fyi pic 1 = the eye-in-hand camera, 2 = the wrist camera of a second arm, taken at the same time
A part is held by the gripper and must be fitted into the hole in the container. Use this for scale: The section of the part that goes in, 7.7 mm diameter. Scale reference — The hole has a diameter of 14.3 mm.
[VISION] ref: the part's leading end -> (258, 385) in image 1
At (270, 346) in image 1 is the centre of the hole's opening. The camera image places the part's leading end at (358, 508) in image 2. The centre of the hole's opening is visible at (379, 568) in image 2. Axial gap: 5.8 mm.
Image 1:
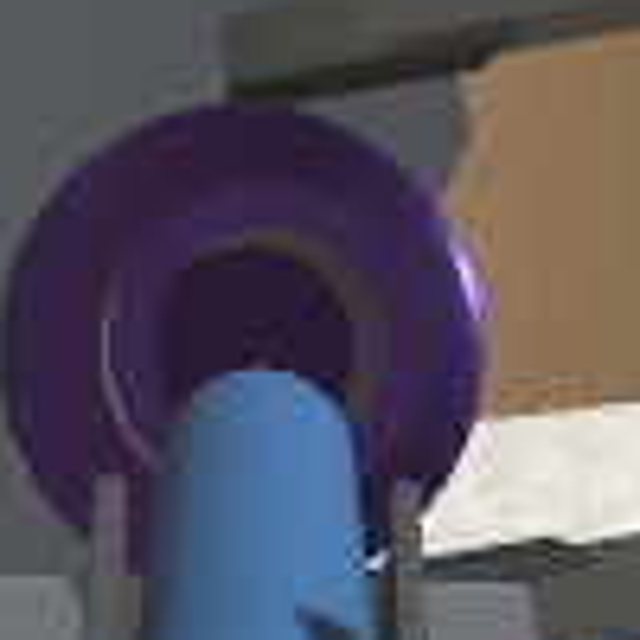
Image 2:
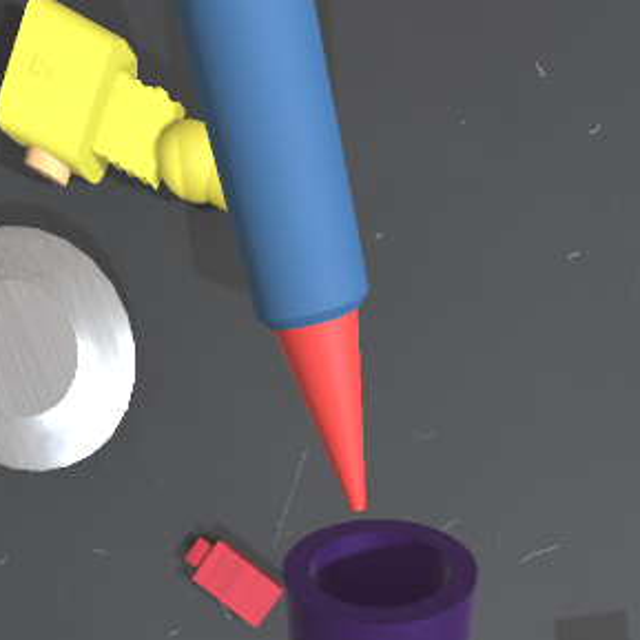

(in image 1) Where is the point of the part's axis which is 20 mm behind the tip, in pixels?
(257, 469)
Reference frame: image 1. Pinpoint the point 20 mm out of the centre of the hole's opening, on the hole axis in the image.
(299, 337)
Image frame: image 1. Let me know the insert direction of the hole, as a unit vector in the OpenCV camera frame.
[-0.05, -0.15, 0.99]
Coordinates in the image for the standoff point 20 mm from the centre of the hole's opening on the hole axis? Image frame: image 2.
(382, 366)
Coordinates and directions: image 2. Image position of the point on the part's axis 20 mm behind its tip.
(307, 285)
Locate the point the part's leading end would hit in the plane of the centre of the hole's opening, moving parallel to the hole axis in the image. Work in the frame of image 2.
(358, 559)
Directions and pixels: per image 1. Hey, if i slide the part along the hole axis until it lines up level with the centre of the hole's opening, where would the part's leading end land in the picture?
(251, 386)
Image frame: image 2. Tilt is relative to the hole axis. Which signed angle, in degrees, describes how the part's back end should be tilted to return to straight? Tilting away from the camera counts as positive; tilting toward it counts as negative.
-7°
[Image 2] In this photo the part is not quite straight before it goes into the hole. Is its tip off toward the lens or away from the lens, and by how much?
Toward the lens, 7°
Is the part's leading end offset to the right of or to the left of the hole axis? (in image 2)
Left
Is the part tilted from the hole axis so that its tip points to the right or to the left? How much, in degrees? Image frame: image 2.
12° right
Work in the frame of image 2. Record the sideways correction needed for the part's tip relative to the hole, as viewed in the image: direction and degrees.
Left, 12°
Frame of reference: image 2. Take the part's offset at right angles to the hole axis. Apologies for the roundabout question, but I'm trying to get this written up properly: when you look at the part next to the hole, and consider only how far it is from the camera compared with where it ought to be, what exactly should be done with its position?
Move it closer to the camera
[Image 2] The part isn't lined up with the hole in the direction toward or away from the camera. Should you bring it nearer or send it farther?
Nearer
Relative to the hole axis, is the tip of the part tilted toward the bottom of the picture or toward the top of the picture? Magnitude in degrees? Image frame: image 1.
13° up
